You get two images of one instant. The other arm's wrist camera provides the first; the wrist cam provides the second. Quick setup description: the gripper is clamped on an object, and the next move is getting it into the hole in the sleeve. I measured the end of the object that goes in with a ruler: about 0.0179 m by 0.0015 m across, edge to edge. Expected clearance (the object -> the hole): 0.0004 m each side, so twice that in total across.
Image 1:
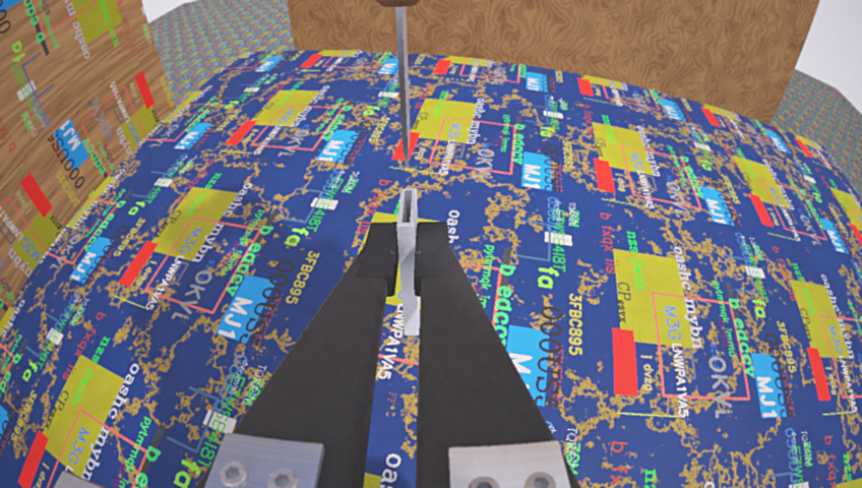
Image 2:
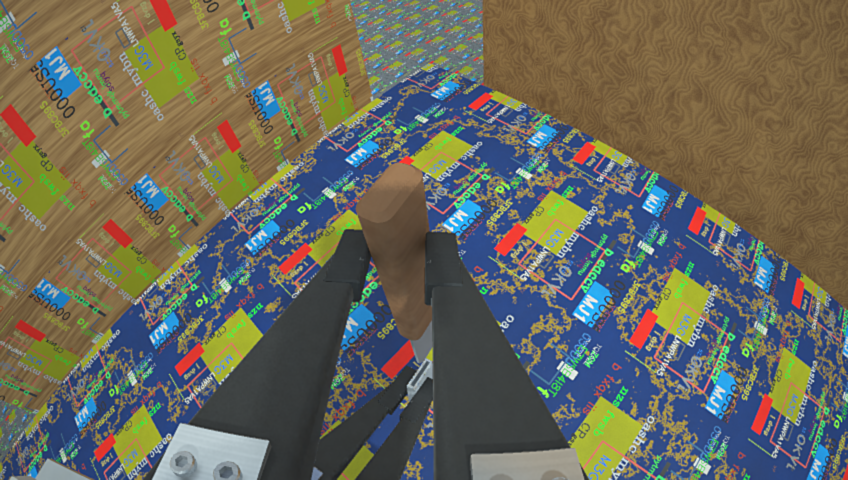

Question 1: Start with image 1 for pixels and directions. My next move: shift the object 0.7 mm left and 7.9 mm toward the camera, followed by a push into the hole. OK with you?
Not yet. Swing the object's rear end 9° away from the camera, pivoting on its tip. Then make that move, and push it straight in.
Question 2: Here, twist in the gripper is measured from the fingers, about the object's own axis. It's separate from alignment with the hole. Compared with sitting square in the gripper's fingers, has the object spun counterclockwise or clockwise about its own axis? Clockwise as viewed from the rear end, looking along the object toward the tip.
clockwise
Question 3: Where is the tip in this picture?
(407, 157)
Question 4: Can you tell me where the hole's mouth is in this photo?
(407, 205)
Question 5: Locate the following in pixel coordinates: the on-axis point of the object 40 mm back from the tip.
(402, 33)
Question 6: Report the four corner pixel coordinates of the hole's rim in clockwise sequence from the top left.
(404, 190), (412, 190), (410, 222), (401, 222)
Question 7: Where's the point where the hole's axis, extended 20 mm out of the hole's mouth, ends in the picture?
(404, 145)
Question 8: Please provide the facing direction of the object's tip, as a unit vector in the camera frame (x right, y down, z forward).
[0.00, 0.70, 0.72]
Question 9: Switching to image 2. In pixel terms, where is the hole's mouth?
(420, 373)
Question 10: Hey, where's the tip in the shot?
(427, 354)
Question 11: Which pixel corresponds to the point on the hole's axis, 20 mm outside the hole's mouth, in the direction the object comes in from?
(419, 358)
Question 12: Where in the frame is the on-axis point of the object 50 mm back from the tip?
(419, 319)
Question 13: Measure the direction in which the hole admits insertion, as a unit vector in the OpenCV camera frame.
[0.00, 0.69, 0.72]
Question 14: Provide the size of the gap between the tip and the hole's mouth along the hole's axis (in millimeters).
12.5 mm
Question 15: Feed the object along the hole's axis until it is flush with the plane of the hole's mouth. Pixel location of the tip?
(427, 363)
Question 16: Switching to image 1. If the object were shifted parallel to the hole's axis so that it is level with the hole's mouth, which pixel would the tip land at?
(408, 192)
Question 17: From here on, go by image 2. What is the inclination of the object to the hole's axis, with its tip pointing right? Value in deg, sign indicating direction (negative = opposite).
5
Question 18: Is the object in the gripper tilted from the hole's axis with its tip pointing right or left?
right
